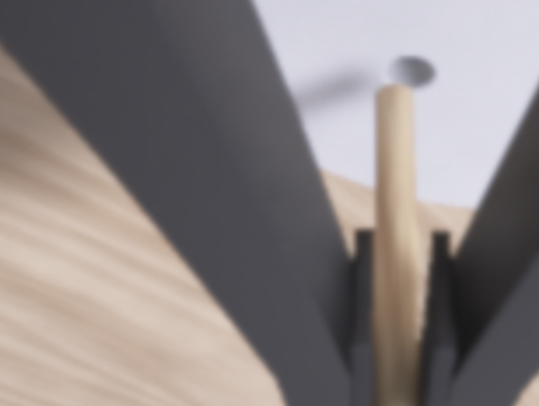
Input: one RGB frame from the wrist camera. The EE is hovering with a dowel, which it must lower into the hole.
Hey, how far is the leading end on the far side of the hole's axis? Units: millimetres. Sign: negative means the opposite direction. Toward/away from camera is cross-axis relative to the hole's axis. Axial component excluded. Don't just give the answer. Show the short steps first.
Leading end at (394, 95), hole at (409, 74)
Gap along the axis ≈ 7.4 mm
Pushed straight in, it lands at (393, 69)
Its miss has a component of 5.0 px toward the camera
Scale that way ≈ 4.11 px/mm
Offset = 5.0 / 4.11 = 1.2 mm
Answer: -1.2
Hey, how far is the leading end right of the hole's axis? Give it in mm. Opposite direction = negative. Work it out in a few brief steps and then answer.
Leading end at (394, 95), hole at (409, 74)
Gap along the axis ≈ 7.4 mm
Pushed straight in, it lands at (393, 69)
Its miss has a component of 16.3 px left
Scale that way ≈ 5.97 px/mm
Offset = 16.3 / 5.97 = 2.7 mm
Answer: -2.7
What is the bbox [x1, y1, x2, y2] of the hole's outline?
[385, 57, 433, 90]
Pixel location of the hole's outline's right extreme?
(434, 74)
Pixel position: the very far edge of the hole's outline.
(410, 90)
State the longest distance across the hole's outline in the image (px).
48
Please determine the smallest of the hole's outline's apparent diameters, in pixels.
33
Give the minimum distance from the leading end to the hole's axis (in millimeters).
3.0
